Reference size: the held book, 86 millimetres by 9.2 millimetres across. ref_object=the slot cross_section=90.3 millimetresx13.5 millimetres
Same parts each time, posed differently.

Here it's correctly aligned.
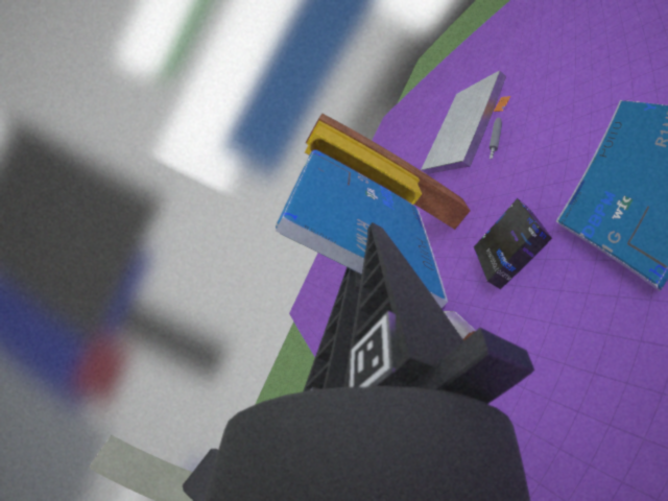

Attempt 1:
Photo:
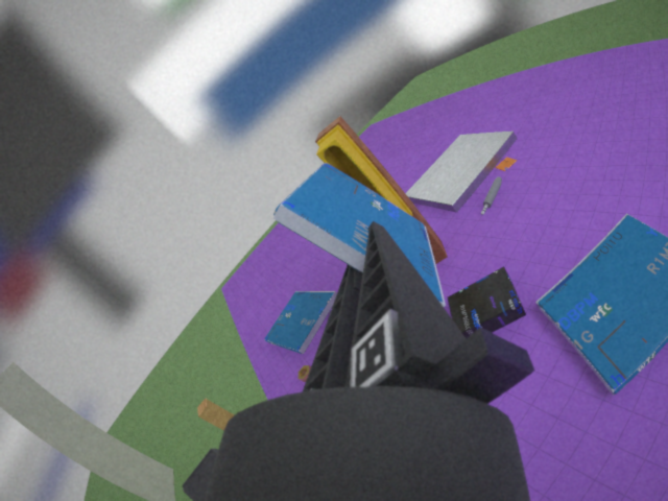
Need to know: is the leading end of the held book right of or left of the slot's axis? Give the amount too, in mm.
Right, 3.0 mm
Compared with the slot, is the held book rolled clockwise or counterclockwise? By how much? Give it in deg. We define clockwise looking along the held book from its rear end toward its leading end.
Counterclockwise, 20 degrees
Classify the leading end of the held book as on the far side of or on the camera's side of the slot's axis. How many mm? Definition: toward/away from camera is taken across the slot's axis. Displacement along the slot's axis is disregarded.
Camera's side, 0.4 mm
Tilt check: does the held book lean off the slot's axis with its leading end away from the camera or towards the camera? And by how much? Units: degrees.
Away, 9 degrees
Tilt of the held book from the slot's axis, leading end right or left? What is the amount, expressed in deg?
Right, 4 degrees
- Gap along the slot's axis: 7.0 mm

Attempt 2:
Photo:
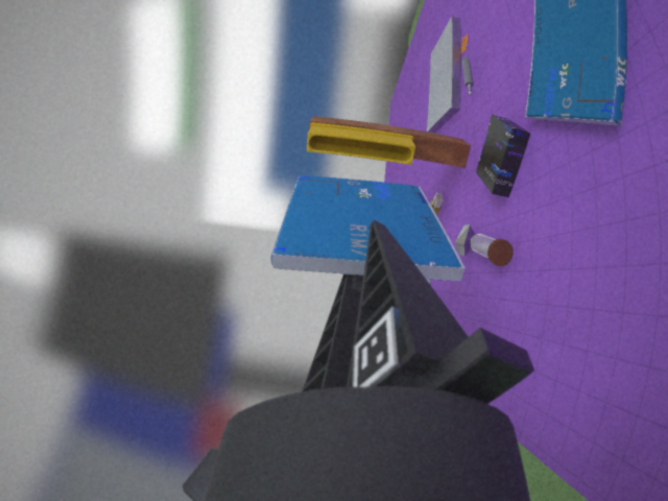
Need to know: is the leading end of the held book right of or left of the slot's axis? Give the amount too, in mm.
Left, 2.0 mm
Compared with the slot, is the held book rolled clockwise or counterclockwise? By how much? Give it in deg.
Counterclockwise, 1 degree
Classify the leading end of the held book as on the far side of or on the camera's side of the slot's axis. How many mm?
Far side, 8.8 mm
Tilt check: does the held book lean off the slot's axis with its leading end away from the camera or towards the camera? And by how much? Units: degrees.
Away, 1 degree
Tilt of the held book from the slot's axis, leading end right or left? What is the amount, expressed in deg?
Left, 3 degrees
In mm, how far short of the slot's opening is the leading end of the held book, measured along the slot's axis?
Hard to tell at this size: roughly 44 to 74 mm. A closer look would settle it.
